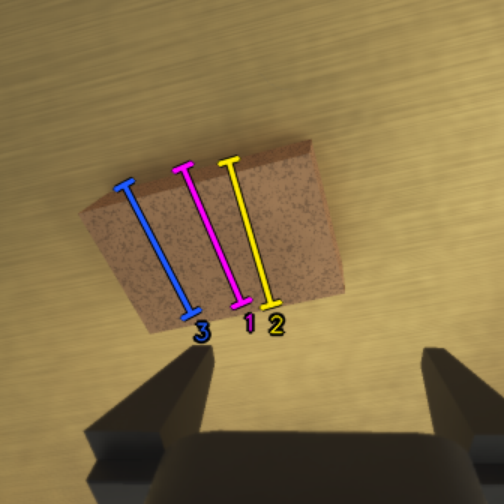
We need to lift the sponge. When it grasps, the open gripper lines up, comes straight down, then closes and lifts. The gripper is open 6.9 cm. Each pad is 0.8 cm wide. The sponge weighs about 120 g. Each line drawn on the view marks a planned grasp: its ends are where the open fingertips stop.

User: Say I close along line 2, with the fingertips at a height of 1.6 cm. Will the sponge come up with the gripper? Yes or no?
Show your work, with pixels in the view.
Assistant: Open fingertips: (228, 161) and (271, 304)
Way in: clear.
The fingers overlap it by 1.1 cm from their tips.
Width at the pads: 6.1 cm
Once gripped, the pads press on it head-on.
Weight: about 120 g
Center of mass: (225, 242), 1.3 cm horizontally from the middle of where it's gripped
The pads can hold that.
Answer: Yes
